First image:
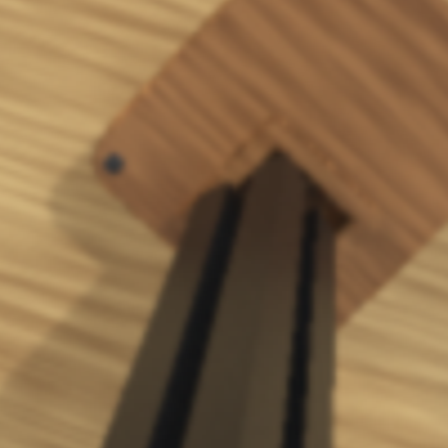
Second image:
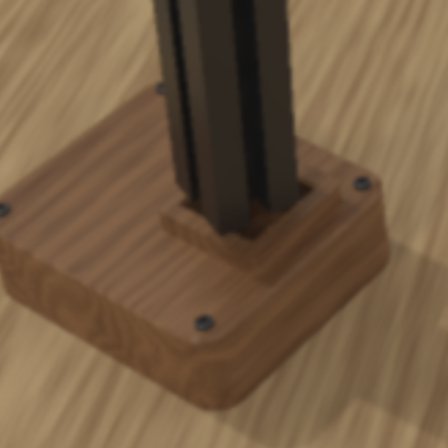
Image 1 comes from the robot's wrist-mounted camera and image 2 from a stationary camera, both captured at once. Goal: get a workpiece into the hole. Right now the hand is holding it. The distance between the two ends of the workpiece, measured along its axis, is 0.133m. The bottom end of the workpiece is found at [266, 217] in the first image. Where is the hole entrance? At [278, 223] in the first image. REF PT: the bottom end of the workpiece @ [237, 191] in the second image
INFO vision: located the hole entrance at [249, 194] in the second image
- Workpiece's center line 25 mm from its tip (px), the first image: [257, 265]
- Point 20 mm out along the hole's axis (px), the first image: [281, 252]
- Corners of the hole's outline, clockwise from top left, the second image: [182, 203], [246, 152], [314, 185], [251, 239]
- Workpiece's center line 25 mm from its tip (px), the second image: [229, 112]
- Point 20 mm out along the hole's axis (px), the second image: [236, 128]
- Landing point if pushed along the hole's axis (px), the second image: [239, 202]
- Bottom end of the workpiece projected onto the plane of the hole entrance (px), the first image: [266, 212]
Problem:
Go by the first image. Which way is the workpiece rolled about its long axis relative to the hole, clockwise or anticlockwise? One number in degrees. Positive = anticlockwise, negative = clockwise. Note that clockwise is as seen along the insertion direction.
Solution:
-18
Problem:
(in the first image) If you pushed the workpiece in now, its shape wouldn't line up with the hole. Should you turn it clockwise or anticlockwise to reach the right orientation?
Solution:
Turn it anticlockwise.
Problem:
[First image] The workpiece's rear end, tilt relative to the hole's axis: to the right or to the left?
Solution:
Left
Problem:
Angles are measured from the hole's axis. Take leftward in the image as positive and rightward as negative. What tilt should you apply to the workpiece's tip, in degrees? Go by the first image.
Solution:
5°
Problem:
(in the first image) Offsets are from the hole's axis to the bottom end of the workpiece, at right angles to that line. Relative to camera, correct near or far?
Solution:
Far
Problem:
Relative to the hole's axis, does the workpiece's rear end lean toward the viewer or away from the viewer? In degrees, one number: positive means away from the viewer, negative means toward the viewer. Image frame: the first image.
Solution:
4
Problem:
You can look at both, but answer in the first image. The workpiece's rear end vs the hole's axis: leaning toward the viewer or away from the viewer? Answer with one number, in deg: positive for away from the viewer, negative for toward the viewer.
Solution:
4
